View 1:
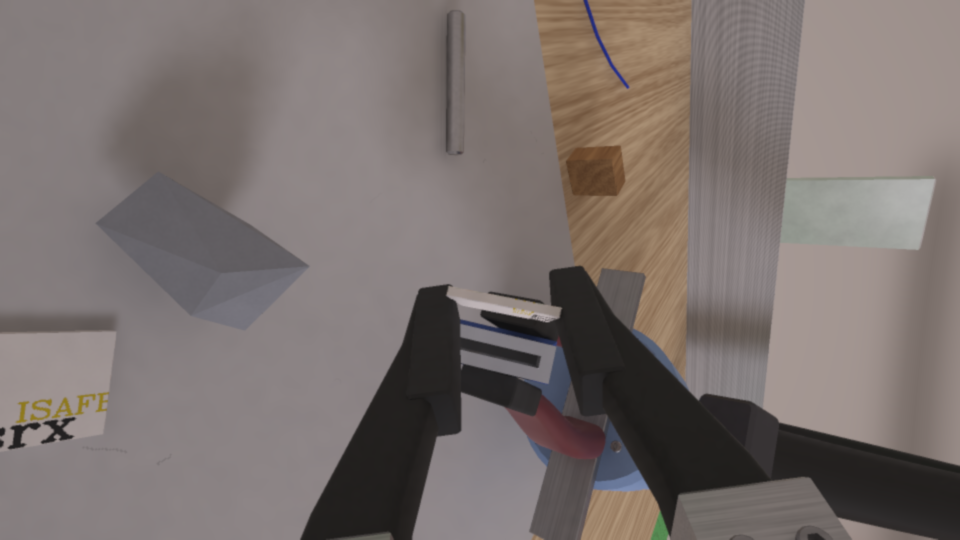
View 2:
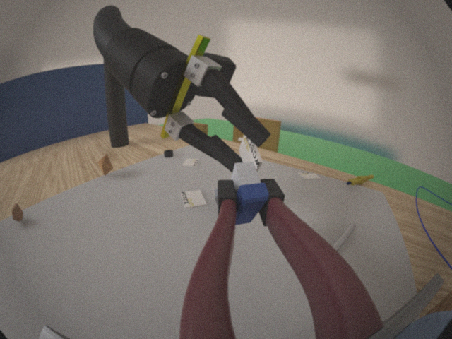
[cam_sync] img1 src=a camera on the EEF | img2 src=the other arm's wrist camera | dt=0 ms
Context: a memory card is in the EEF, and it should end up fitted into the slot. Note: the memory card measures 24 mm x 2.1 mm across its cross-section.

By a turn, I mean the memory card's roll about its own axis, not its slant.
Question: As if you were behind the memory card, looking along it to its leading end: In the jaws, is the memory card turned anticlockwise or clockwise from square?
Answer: clockwise

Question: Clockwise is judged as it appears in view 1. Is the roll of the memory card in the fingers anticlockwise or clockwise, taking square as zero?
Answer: clockwise
